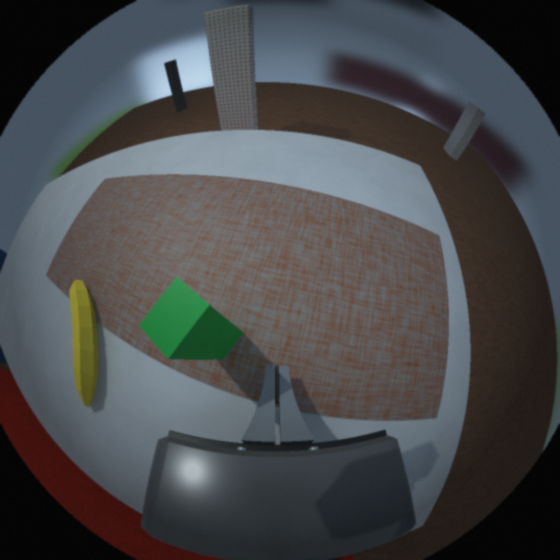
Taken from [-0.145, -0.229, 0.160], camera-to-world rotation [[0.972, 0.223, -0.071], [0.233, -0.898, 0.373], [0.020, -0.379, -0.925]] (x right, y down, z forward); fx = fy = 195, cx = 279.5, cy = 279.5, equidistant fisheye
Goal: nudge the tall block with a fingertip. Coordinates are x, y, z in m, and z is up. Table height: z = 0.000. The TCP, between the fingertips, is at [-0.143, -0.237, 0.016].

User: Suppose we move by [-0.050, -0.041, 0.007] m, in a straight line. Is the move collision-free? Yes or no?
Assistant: Yes
